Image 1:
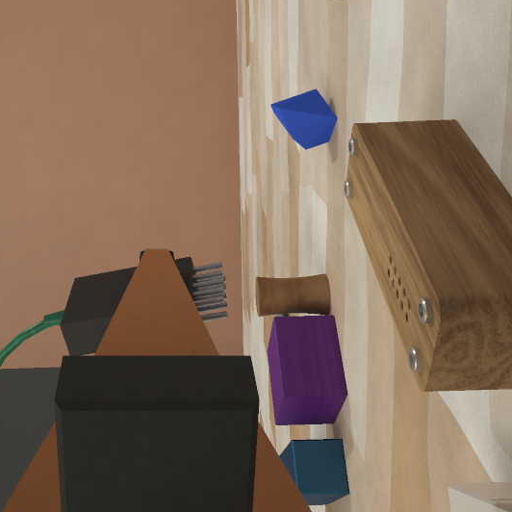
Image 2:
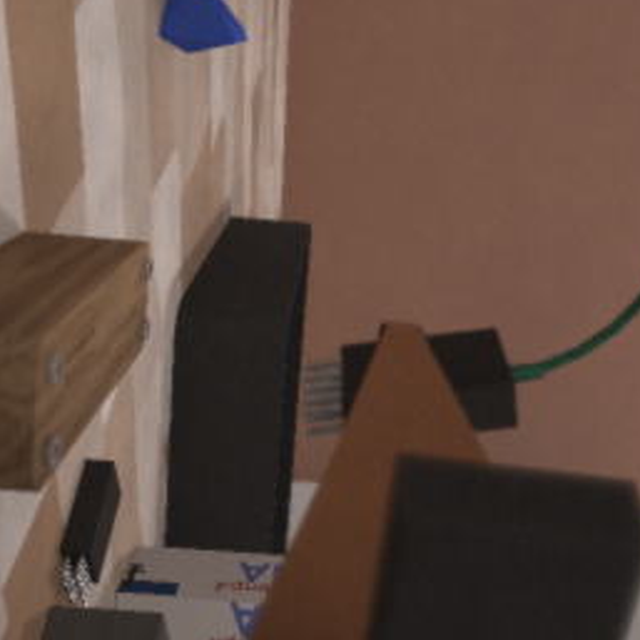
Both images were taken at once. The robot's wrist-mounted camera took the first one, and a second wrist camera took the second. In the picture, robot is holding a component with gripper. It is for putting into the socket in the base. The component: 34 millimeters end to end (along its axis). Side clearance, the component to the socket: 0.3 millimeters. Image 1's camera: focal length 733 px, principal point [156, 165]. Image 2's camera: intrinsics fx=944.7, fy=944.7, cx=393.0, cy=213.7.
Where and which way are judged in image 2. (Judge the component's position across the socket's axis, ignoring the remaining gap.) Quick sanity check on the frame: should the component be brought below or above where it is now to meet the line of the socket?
Above

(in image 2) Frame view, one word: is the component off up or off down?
down

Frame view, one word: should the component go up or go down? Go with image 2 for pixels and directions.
up

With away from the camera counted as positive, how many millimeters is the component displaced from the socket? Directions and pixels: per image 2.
-1 mm

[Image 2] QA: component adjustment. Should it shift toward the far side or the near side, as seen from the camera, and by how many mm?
Far side, 1 mm

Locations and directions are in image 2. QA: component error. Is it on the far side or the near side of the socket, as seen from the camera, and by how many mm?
Near side, 1 mm

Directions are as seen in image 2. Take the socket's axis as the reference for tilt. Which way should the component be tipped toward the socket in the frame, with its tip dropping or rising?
rising

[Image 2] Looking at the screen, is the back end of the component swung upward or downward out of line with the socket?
upward

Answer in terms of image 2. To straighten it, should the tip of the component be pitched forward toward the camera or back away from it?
The tip should be pitched forward toward the camera.

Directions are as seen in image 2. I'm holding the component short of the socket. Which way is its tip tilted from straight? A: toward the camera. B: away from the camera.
B
